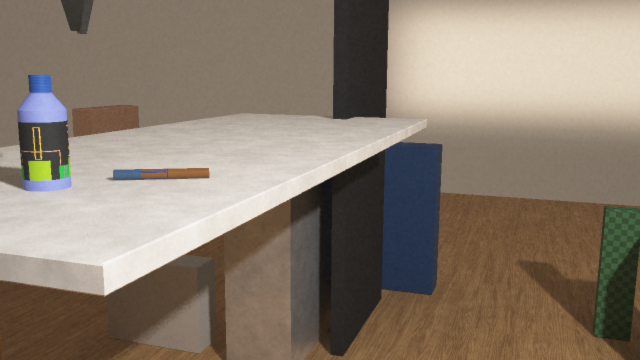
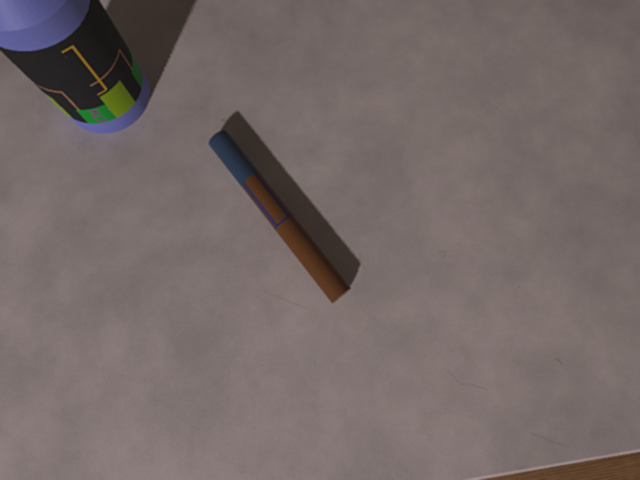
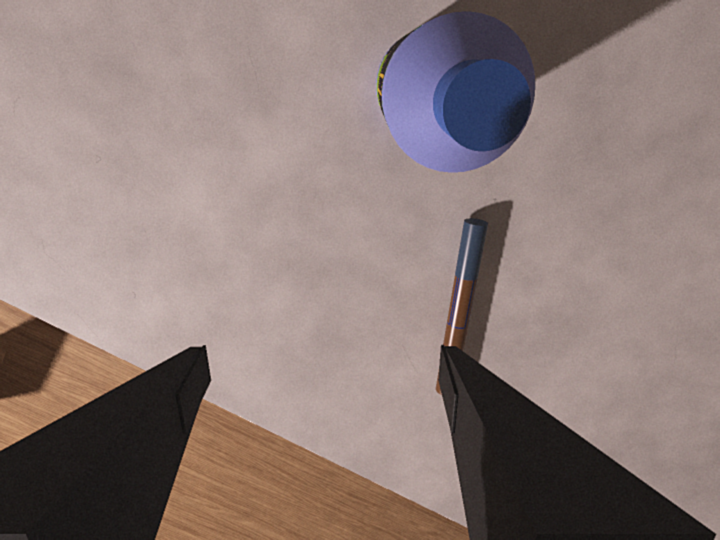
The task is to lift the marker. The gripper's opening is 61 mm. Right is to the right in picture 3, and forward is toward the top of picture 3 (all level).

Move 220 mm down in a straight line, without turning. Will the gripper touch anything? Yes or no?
Yes
